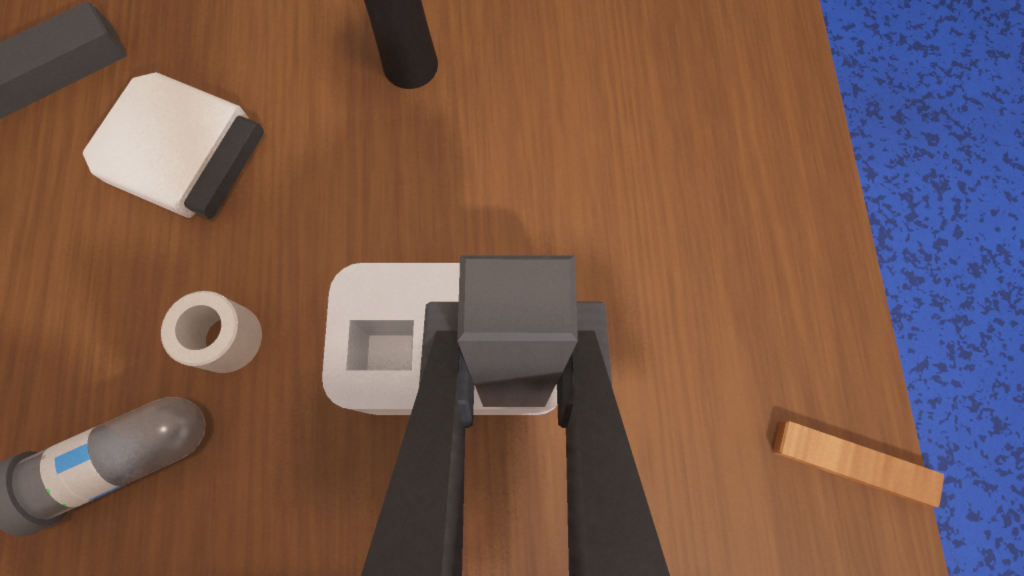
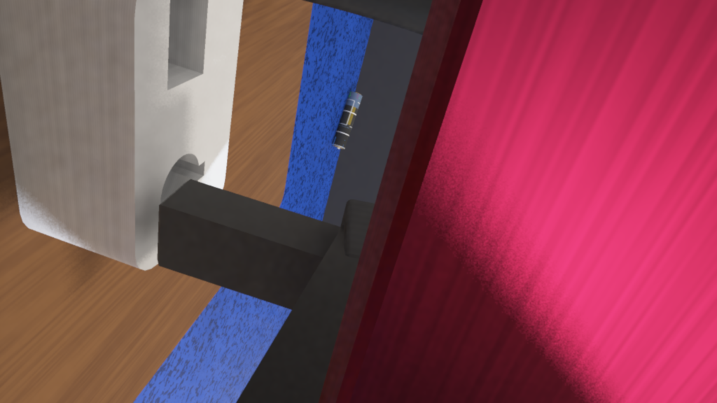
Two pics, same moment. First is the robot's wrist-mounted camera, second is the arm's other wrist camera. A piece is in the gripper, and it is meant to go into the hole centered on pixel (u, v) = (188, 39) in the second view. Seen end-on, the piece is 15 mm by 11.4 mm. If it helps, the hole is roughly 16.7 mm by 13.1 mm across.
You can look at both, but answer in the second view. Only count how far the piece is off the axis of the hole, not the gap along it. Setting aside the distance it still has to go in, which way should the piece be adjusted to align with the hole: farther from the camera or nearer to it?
Nearer
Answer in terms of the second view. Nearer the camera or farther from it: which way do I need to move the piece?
Nearer the camera.
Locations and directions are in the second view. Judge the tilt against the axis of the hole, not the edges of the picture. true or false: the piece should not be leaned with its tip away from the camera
false
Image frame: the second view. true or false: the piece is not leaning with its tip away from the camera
true
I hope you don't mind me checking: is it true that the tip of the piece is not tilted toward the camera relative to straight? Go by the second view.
No
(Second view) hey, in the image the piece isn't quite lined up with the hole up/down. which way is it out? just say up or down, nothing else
down
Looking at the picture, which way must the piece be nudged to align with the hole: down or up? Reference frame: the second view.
Up
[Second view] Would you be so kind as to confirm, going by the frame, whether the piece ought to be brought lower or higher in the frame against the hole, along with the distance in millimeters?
Higher, 35.0 mm
